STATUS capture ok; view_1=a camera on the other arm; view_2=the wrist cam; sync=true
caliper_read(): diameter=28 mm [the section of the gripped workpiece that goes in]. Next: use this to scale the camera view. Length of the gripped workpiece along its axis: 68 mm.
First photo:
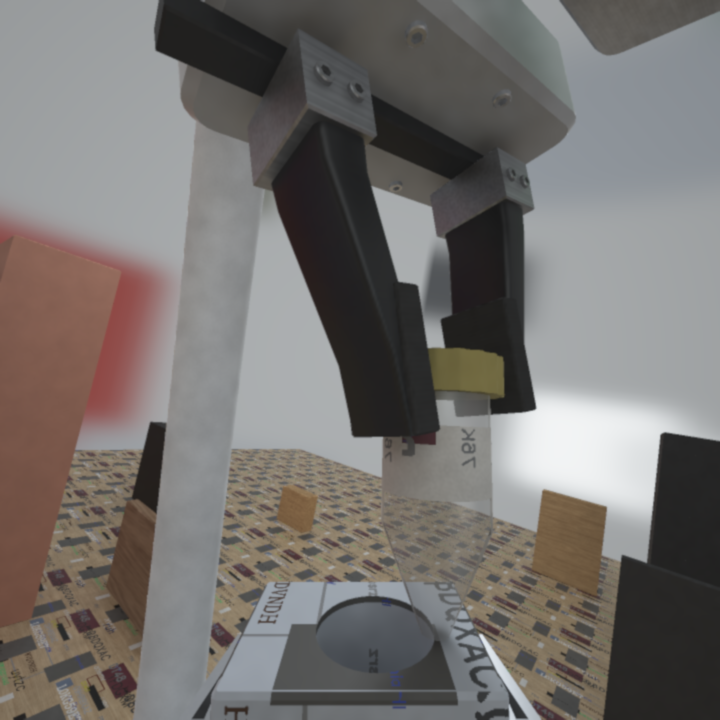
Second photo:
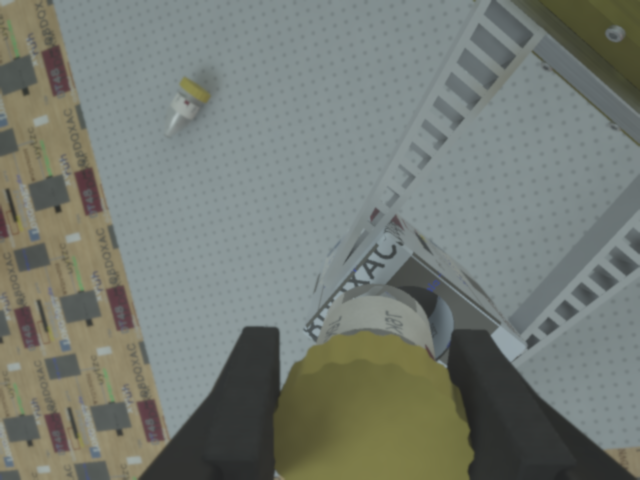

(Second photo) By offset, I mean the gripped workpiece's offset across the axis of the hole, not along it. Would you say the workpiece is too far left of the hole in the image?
Yes
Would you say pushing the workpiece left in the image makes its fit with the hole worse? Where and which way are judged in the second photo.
Yes
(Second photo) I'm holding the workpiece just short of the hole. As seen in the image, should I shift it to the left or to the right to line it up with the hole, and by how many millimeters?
To the right, 7.0 mm
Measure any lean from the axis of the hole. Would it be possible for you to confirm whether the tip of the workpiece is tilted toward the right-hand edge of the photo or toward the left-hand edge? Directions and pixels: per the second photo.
It is tilted toward the right-hand edge.
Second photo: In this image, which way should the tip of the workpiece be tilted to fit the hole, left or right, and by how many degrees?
Left, 5 degrees
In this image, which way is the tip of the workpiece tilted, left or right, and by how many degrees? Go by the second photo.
Right, 5 degrees
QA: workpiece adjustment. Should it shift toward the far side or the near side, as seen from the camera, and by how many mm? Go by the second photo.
Far side, 13.2 mm
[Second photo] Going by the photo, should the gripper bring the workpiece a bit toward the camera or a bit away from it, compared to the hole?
A bit away from the camera, 13.2 mm.
